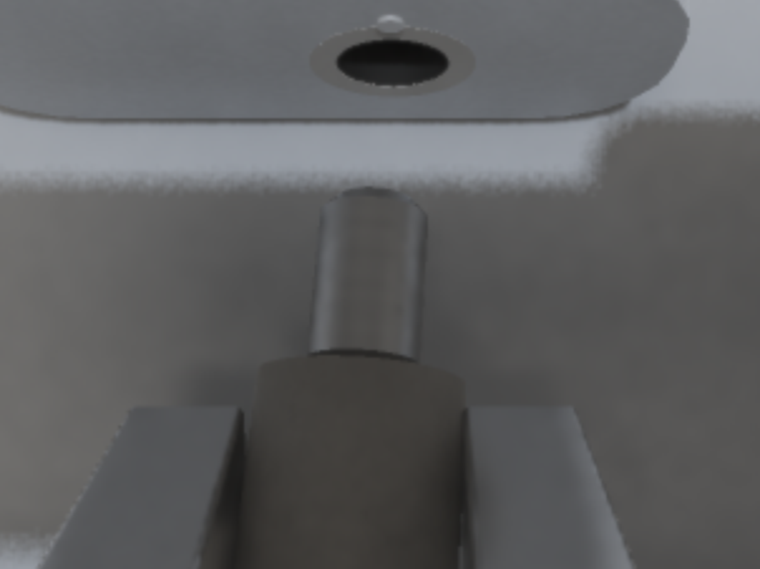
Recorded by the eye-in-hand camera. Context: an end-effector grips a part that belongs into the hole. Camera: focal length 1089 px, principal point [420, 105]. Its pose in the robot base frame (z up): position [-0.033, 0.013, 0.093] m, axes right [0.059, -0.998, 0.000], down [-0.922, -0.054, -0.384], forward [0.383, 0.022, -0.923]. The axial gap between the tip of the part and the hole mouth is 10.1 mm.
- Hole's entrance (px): [392, 63]
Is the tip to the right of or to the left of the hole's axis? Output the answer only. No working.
Left
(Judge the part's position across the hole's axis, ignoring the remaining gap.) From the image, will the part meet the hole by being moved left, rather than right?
No
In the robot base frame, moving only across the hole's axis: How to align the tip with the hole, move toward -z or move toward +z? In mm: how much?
+z, 4.0 mm
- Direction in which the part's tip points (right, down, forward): [0.06, -0.90, 0.43]
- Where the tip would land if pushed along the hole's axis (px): [377, 83]
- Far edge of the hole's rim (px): [392, 86]
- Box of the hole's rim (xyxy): [336, 38, 448, 86]
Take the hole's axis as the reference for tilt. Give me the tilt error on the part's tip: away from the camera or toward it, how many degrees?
Away from the camera, 3°
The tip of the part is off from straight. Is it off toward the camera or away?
away
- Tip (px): [375, 200]
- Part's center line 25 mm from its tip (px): [348, 540]
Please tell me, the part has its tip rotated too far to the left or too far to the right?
Too far to the right.
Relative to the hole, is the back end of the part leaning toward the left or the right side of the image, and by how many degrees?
Toward the left side, 3 degrees
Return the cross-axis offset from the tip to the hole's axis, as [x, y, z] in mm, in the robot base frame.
[0.1, -1.3, 4.0]
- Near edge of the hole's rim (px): [393, 38]
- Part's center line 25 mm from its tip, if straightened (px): [370, 541]
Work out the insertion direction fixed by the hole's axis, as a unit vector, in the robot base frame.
[1.00, 0.06, 0.00]
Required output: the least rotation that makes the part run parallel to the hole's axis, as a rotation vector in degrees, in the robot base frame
[0, -3, 3]
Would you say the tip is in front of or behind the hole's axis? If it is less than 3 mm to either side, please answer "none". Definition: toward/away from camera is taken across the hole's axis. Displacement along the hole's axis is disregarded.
Behind
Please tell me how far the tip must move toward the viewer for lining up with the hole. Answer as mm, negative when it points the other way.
+4.0
